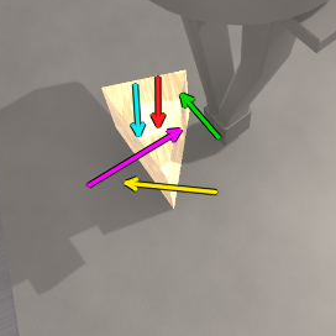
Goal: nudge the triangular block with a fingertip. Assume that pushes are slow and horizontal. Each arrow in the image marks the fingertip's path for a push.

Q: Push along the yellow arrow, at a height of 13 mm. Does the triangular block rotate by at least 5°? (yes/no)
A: yes

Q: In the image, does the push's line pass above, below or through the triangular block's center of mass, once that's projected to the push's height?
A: Below it

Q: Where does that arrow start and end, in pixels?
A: From (215, 192) to (126, 183)
